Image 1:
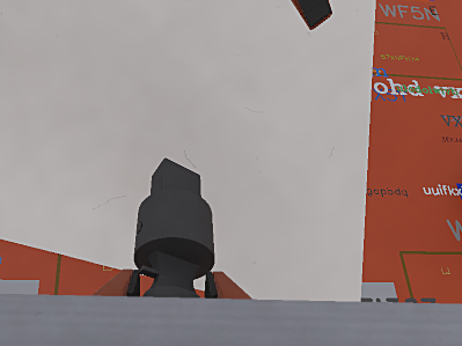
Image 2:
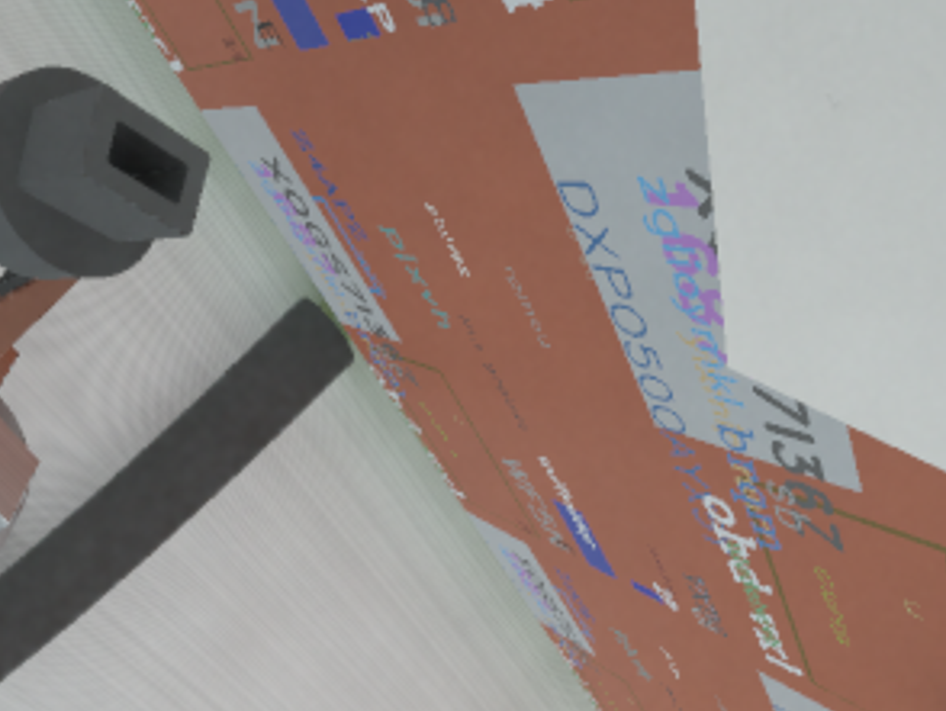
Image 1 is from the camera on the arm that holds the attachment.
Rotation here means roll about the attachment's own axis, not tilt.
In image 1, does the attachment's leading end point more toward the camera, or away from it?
away
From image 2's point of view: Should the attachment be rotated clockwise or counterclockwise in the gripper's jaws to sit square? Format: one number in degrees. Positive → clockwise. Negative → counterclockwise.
30
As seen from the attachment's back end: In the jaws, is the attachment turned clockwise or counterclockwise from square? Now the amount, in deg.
30 degrees clockwise
